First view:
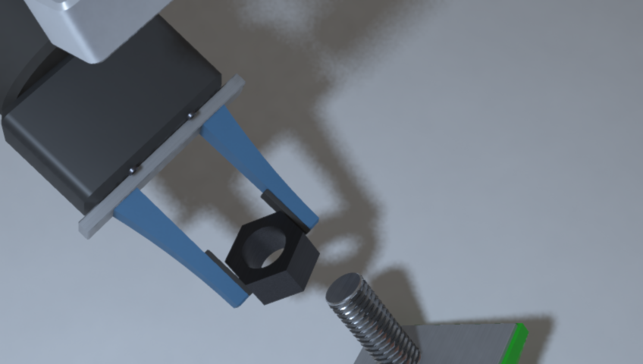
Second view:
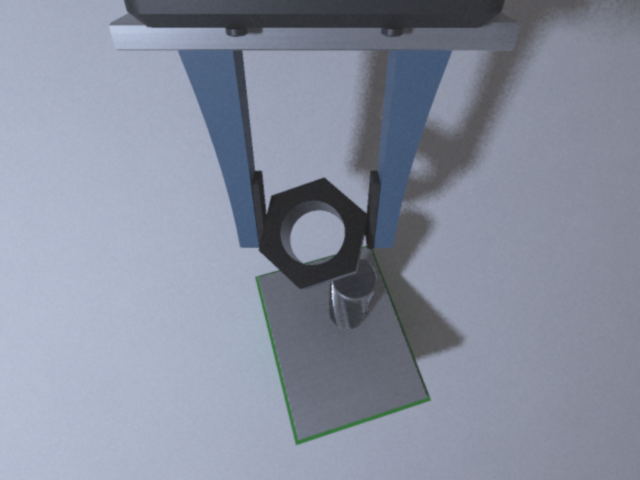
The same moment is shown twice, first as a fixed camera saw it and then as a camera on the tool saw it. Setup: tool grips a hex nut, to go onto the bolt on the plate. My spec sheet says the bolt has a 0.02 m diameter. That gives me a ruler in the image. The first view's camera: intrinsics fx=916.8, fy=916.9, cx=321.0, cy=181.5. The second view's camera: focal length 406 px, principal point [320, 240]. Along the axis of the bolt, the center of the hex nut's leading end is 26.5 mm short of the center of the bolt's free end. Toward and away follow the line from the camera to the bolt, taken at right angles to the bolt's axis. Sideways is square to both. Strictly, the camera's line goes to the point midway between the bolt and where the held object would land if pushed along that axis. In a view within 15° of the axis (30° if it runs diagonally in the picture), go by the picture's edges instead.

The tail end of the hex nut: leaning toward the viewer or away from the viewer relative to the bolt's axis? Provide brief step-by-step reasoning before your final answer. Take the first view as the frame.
Leading end at [281, 268]
10 mm back along its center line: [270, 255]
If it were straight, that would be at [268, 252]
The difference has a component of 3.5 px toward the viewer
At about 1.04 px/mm, that's 3.5 / 1.04 = 3.4 mm
Its tail end leans asin(3.4 / 10) = 20° that way, so its leading end points away from the viewer
So: toward
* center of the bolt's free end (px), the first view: [342, 287]
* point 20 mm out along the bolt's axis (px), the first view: [317, 256]
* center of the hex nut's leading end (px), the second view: [318, 238]
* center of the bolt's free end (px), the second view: [354, 277]
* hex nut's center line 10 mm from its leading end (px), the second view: [315, 235]
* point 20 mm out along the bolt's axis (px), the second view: [357, 258]
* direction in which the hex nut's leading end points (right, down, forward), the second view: [0.11, 0.12, 0.99]
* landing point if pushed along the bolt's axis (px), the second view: [319, 266]
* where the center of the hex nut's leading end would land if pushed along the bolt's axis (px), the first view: [315, 309]

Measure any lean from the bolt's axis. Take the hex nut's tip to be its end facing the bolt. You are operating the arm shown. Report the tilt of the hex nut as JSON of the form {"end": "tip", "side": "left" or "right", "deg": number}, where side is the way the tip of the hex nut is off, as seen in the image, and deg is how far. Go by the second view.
{"end": "tip", "side": "right", "deg": 4}

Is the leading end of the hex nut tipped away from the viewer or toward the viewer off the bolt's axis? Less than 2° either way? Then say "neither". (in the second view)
away
